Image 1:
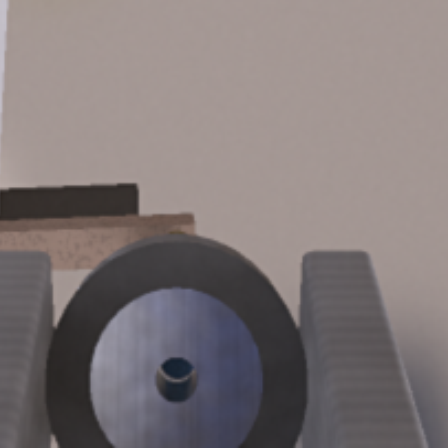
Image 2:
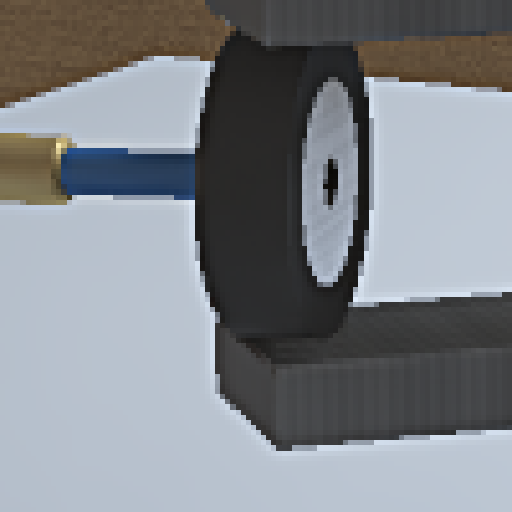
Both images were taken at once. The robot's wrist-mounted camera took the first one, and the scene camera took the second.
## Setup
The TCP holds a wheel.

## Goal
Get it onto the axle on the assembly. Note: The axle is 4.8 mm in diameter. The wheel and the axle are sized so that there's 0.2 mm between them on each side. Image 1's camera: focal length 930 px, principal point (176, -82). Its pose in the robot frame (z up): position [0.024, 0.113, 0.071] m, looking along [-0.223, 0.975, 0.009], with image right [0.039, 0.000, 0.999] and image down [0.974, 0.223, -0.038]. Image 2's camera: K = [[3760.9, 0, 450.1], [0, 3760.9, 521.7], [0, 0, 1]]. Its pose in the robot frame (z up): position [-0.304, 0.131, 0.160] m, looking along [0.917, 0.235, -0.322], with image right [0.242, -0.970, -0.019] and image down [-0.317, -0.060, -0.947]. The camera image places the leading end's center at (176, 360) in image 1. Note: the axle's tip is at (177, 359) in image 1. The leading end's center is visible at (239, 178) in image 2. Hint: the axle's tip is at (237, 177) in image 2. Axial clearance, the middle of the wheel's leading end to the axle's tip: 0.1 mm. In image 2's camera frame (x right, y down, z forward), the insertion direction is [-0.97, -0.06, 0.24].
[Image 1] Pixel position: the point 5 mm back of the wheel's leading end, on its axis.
(176, 370)
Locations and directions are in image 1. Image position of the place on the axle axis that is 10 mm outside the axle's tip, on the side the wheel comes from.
(177, 379)
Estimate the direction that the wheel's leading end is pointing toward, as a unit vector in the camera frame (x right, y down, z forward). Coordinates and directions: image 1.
[0.00, 0.22, 0.97]
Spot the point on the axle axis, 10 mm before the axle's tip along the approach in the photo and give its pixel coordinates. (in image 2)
(331, 181)
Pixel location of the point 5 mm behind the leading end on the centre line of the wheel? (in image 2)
(286, 180)
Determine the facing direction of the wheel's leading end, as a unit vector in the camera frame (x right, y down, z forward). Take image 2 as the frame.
[-0.97, -0.06, 0.24]
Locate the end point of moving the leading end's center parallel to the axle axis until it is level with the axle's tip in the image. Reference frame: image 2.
(237, 178)
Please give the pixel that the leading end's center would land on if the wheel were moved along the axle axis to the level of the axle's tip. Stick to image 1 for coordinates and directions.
(176, 360)
